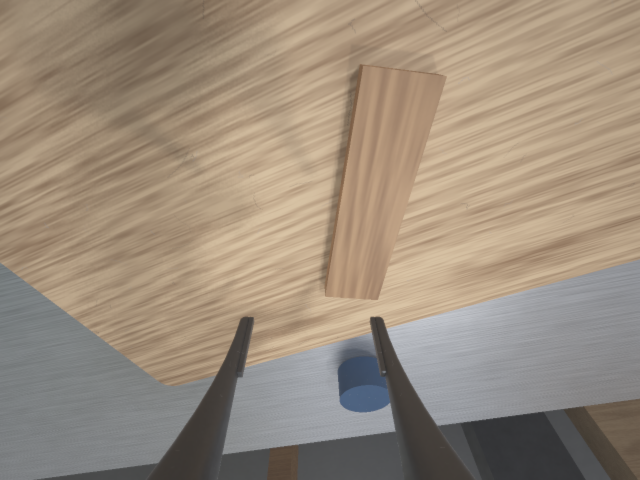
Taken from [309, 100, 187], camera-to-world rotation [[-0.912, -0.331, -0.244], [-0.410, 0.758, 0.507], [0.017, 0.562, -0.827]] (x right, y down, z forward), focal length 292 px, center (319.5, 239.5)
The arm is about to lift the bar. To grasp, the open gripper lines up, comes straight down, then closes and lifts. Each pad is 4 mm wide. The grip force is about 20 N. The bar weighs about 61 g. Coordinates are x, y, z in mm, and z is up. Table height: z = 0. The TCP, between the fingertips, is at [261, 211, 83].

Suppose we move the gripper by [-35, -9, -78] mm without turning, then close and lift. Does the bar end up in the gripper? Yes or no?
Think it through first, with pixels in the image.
Open fingertips: [319, 243] and [398, 243]
Their height above the table: 5 mm
Way in: clear.
The fingers overlap it by 8 mm from their tips.
Width at the pads: 44 mm
Once gripped, the pads press on it about 5° from head-on.
Weight: about 61 g
Center of mass: [370, 206], 33 mm horizontally from the middle of where it's gripped
The pads can hold that.
Answer: Yes
